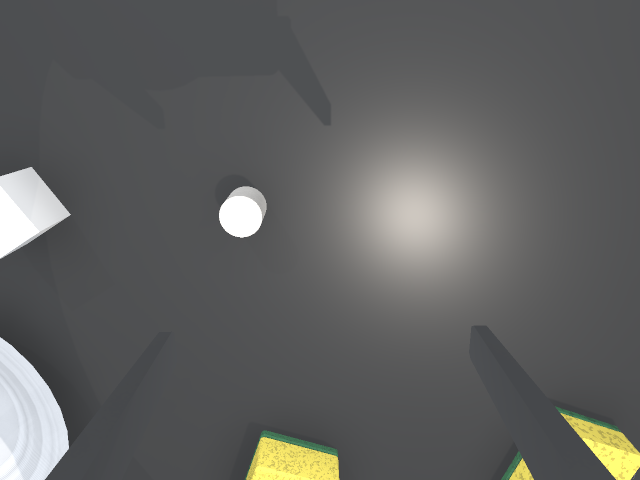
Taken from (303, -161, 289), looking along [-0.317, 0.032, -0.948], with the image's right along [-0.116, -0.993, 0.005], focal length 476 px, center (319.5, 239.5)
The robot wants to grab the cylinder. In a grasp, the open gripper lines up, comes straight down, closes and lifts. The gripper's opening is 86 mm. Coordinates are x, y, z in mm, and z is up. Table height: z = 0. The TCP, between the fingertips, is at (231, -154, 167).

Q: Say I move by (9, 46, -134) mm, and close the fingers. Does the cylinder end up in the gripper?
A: No

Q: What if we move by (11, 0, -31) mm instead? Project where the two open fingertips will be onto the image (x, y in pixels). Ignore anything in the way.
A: (194, 269) and (442, 264)

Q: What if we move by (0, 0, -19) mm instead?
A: (192, 314) and (452, 309)
